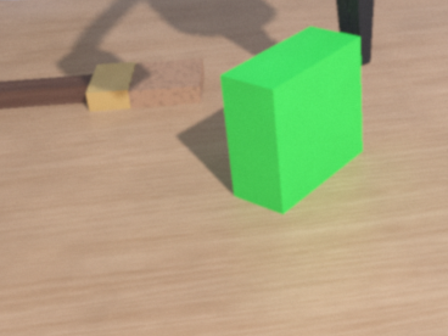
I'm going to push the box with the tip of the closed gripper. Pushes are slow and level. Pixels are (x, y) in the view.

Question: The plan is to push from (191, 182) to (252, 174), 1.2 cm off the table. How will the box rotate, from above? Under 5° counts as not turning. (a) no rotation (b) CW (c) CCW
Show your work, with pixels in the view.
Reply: In the view, it goes mostly right.
The center of mass is at (297, 116). Projected to the push's height, it's at (299, 153).
The push's line passes below the center of mass.
Pushing right, below the center of mass, turns it counterclockwise.
Answer: c
